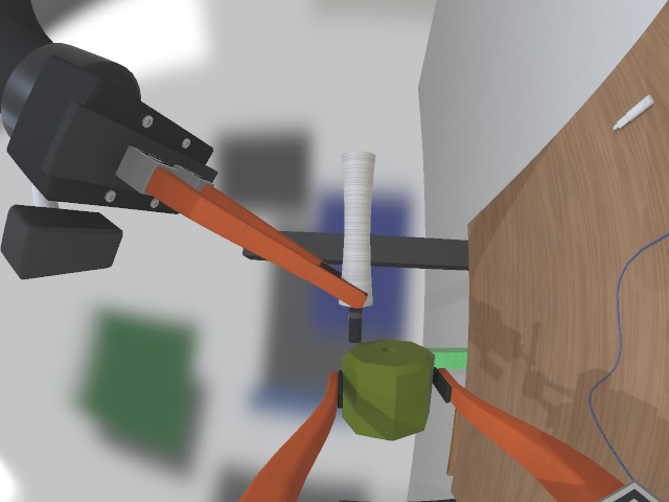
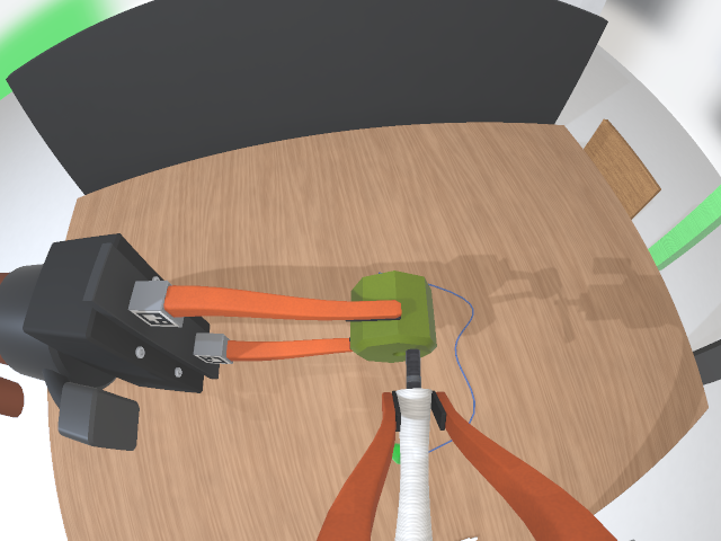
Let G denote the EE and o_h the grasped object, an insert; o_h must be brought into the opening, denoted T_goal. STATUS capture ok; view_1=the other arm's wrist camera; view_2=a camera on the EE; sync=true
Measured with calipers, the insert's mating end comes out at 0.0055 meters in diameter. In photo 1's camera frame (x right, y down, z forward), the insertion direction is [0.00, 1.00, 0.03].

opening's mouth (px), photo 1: (389, 349)
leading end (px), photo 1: (354, 341)
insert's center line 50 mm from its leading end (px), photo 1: (357, 212)
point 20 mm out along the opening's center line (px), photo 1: (391, 299)
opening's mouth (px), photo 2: (399, 354)
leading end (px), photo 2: (412, 350)
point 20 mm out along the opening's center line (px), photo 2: (401, 401)
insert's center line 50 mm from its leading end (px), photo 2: (414, 485)
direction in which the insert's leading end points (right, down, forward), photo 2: [0.01, -0.88, 0.47]
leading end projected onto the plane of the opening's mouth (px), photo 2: (412, 344)
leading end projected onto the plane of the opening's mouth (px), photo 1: (354, 347)
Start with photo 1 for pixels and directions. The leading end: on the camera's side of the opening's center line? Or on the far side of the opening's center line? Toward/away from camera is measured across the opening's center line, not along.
far side
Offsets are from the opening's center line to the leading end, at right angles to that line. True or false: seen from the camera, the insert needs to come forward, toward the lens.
True
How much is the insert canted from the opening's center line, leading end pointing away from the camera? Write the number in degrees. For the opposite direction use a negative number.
2
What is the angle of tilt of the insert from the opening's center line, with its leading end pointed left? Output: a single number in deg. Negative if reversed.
1
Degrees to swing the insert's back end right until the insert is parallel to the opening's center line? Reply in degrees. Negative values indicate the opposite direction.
-1
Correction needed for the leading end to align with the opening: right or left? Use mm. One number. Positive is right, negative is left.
13.7
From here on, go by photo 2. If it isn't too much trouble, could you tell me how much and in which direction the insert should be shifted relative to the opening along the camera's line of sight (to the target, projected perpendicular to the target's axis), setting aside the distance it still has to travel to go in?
12.9 mm away from the camera
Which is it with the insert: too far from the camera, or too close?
Too close to the camera, 12.9 mm.
